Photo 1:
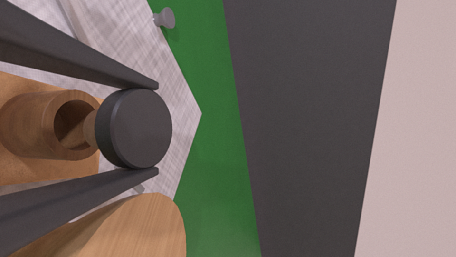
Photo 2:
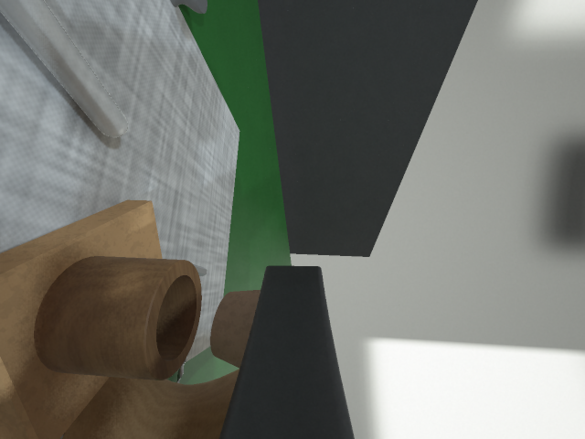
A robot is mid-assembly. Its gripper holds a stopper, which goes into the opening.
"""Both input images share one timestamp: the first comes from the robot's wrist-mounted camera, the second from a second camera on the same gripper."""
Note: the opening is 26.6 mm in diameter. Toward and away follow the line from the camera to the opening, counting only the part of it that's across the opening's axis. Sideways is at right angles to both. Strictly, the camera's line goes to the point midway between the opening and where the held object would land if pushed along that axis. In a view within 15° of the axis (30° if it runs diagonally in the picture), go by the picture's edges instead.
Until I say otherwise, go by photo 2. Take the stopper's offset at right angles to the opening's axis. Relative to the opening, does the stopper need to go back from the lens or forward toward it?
Forward toward the lens, 1.6 mm.
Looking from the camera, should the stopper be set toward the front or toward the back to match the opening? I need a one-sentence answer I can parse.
It should be set toward the front.
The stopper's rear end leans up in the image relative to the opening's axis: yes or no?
no
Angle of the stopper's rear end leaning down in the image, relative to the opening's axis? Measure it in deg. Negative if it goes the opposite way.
6
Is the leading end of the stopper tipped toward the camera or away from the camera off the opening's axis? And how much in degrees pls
6° away
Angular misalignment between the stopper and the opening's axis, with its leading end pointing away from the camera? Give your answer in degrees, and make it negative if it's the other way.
6
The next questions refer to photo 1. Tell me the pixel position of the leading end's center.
[102, 129]
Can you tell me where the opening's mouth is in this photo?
[79, 125]
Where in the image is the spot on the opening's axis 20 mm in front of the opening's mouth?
[109, 124]
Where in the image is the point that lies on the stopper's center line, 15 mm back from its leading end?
[124, 128]
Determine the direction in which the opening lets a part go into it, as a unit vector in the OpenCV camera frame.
[-0.95, 0.00, 0.31]
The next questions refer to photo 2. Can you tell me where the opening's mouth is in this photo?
[179, 316]
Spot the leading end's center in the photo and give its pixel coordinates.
[225, 323]
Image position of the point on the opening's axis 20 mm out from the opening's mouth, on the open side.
[238, 319]
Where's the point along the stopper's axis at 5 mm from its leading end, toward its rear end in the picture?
[240, 325]
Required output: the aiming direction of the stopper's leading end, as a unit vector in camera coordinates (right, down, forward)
[-0.98, -0.08, 0.20]
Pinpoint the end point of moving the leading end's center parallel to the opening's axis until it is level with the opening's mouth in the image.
[180, 320]
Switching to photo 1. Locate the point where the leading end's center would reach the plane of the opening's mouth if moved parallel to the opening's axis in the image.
[79, 129]
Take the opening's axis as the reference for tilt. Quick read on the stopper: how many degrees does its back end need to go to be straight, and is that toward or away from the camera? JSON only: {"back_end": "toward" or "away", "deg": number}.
{"back_end": "away", "deg": 8}
